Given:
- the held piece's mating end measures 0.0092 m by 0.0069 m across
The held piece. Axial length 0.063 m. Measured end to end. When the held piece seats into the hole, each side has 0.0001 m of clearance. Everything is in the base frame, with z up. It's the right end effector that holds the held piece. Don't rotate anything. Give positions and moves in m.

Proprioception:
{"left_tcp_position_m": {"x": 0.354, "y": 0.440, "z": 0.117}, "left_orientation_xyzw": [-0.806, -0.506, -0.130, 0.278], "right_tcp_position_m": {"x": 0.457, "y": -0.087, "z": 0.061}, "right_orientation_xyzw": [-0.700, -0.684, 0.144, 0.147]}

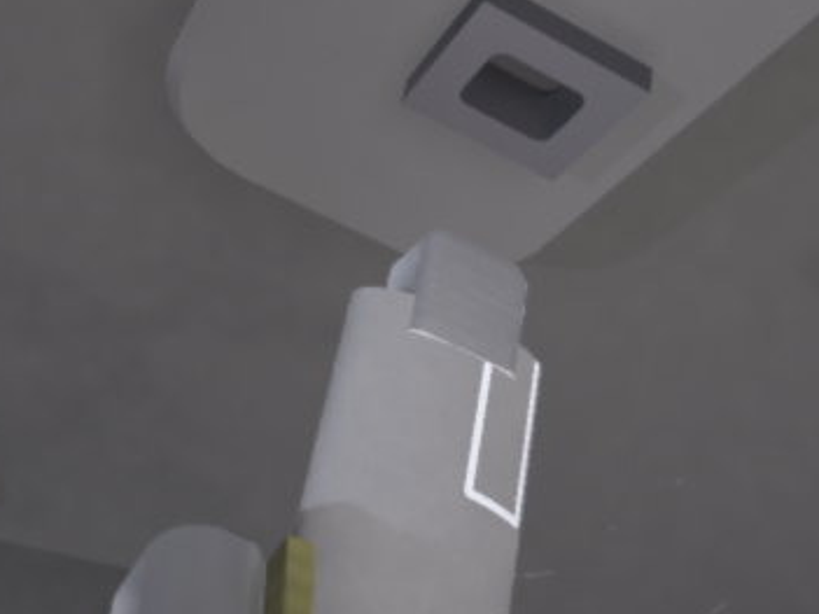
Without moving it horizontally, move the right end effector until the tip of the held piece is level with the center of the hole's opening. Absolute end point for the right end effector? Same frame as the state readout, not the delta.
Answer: {"x": 0.457, "y": -0.087, "z": 0.042}
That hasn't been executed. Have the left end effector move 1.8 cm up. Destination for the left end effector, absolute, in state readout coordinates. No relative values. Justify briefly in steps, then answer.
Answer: Now at {"x": 0.354, "y": 0.440, "z": 0.117}
Move by {"x": 0.000, "y": 0.000, "z": 0.018}
x: 0.354 + 0.000 = 0.354
y: 0.440 + 0.000 = 0.440
z: 0.117 + 0.018 = 0.135
So: {"x": 0.354, "y": 0.440, "z": 0.135}
